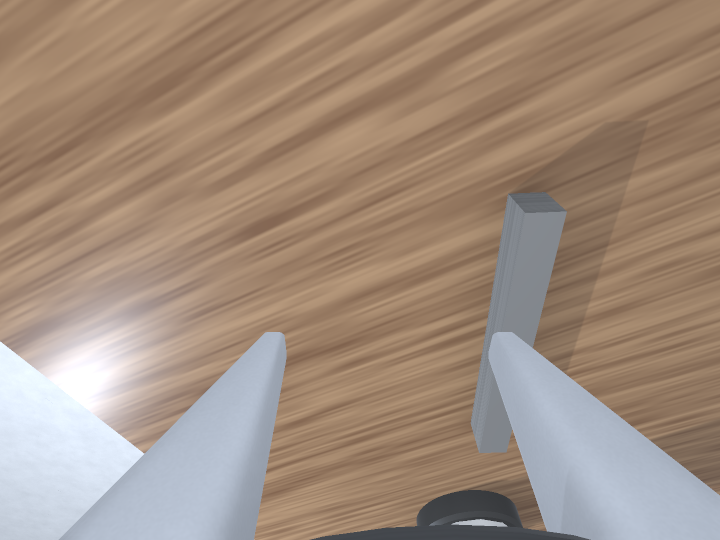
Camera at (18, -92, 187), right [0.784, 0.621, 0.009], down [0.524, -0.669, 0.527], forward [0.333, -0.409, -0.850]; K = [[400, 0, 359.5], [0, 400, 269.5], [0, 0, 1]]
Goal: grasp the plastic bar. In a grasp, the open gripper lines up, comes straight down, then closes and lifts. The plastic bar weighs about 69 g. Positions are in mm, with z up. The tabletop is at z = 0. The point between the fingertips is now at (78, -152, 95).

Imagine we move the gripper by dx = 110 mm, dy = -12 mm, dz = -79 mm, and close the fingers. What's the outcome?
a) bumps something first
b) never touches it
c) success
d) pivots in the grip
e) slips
c
